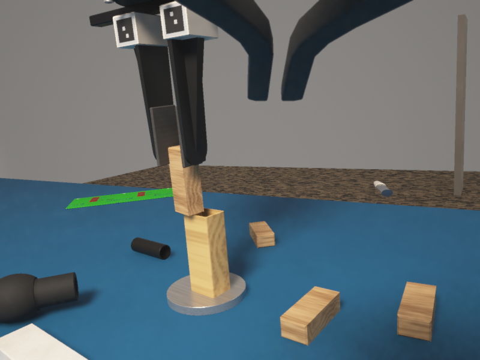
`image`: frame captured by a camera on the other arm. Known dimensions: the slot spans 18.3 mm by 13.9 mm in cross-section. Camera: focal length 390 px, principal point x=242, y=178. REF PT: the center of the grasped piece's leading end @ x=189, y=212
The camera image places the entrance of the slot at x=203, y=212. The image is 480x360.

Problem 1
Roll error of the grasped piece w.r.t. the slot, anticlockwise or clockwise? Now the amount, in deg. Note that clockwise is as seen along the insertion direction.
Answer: 9° clockwise
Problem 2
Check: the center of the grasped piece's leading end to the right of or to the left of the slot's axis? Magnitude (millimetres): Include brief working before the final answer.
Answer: Bottom at x=189, y=212, slot at x=203, y=212
Gap along the axis ≈ 0.6 mm
Pushed straight in, it lands at x=189, y=213
Its miss has a component of 13.9 px to the left
Scale that way ≈ 1.61 px/mm
Offset = 13.9 / 1.61 = 8.6 mm
=> 8.6 mm left
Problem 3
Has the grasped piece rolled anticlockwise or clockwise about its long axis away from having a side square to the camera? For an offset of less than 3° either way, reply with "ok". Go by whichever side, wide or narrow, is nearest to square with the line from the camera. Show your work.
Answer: Across its bottom, its midline runs from x=183, y=214 to x=195, y=210
Square to the camera, that would run from x=182, y=213 to x=197, y=211
So it's rolled about 31° anticlockwise
=> anticlockwise
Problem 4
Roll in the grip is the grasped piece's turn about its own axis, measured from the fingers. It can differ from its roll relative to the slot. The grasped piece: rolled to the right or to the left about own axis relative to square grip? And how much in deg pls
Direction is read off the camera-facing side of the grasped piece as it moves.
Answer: 19° left
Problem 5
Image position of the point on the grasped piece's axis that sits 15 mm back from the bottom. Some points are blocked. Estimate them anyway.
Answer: x=186, y=189
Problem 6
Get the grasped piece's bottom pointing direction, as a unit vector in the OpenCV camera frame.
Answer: [0.08, 0.97, 0.23]
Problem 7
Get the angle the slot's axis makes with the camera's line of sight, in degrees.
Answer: 75
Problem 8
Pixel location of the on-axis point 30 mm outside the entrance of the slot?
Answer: x=199, y=165
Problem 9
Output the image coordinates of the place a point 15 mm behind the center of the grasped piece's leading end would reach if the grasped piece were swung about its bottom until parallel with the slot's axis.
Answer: x=187, y=189
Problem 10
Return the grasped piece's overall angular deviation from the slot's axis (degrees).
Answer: 3
